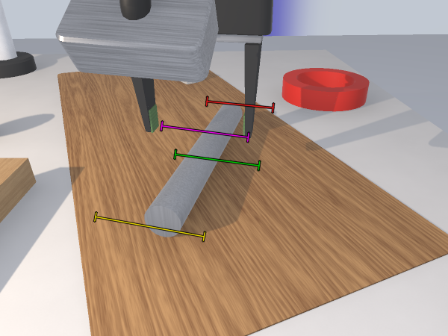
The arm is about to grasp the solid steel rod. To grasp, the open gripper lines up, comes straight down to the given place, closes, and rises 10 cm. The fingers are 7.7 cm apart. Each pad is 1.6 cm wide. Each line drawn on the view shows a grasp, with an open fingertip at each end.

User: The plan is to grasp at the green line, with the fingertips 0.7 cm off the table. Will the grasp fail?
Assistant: No.
